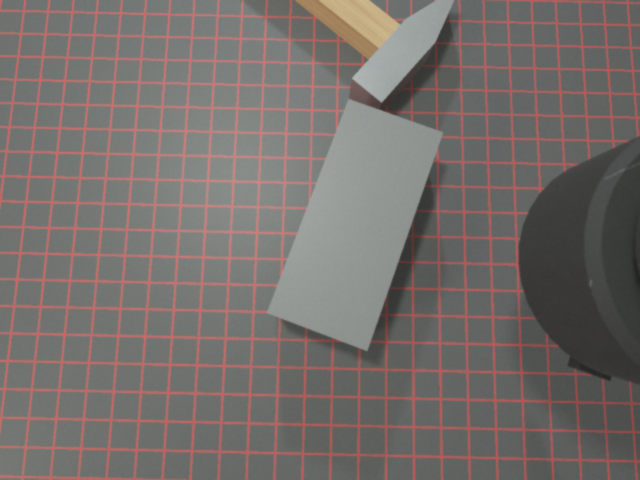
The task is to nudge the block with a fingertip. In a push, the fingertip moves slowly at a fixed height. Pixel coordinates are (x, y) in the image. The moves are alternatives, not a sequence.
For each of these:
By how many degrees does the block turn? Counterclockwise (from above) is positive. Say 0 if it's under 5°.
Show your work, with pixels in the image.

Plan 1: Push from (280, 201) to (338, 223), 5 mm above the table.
Center of mass: (354, 225)
The line of the push goes through the center of mass.
That leaves almost no lever to turn it.
Answer: 0

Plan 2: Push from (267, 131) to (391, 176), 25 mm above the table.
Center of mass: (354, 225)
Looking along the push, its line passes 35 mm left of the center of mass.
Pushing on the left turns it clockwise.
Answer: -30
